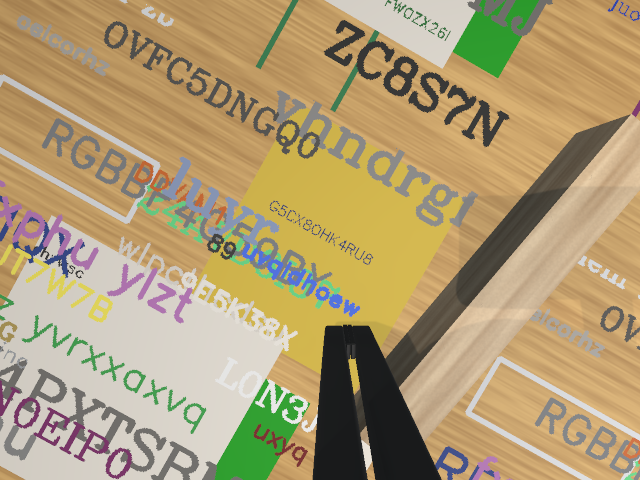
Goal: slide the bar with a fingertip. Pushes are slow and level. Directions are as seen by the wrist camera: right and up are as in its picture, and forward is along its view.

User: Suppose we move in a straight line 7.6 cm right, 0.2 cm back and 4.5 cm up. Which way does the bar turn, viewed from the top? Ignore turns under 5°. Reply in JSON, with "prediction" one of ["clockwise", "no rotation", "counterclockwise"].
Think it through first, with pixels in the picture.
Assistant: The push goes from (347, 331) to (556, 207).
In the picture, it goes mostly right.
The center of mass is at (494, 288). Projected to the push's height, it's at (487, 285).
The push's line passes above the center of mass.
Pushing right, above the center of mass, turns it clockwise.
Answer: {"prediction": "clockwise"}
